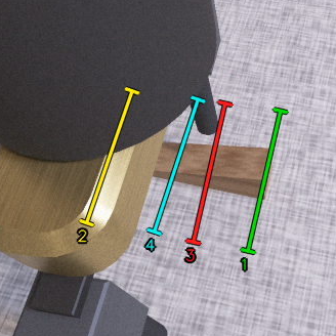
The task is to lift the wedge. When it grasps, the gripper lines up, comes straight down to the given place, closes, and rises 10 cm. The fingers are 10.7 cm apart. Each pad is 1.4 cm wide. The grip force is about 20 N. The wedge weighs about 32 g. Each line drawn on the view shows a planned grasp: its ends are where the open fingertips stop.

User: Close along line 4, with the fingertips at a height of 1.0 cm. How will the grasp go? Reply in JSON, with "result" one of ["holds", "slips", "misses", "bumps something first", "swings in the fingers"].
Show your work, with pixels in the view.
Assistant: Open fingertips: (154, 231) and (198, 99)
Way in: clear.
The fingers overlap it by 0.9 cm from their tips.
Width at the pads: 2.3 cm
Once gripped, the pads press on it head-on.
Weight: about 32 g
Center of mass: (213, 167), 2.7 cm horizontally from the middle of where it's gripped
The pads can hold that.
Answer: {"result": "holds"}
